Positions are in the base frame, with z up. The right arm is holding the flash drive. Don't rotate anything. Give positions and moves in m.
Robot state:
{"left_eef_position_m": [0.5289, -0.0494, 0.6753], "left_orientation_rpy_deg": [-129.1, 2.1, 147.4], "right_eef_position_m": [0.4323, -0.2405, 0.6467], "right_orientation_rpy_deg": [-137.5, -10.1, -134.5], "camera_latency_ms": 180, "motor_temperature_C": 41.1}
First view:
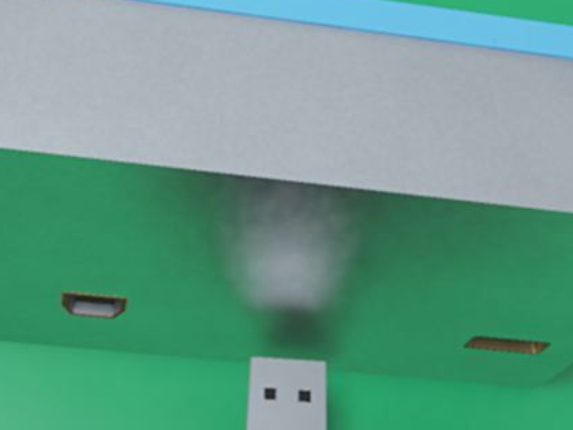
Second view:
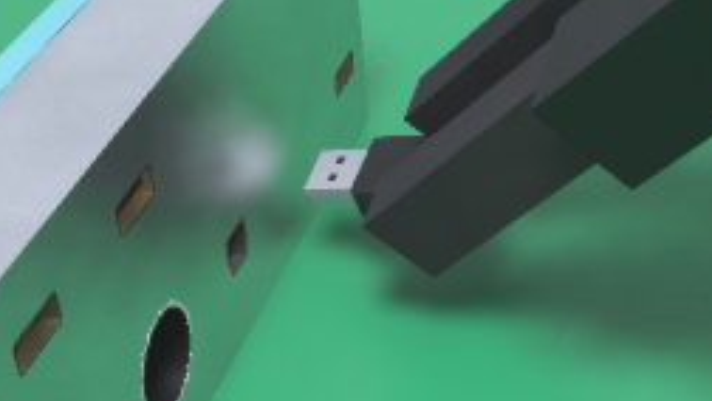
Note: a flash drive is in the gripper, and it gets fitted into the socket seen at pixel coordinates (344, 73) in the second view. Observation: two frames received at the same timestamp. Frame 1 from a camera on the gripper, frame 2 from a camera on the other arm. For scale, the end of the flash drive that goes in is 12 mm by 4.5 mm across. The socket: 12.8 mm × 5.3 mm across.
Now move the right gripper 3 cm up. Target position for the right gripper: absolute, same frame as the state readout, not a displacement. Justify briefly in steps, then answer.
Now at [0.4323, -0.2405, 0.6467]
Move by [0.0000, 0.0000, 0.0300]
x: 0.4323 + 0.0000 = 0.4323
y: -0.2405 + 0.0000 = -0.2405
z: 0.6467 + 0.0300 = 0.6767
Final answer: [0.4323, -0.2405, 0.6767]
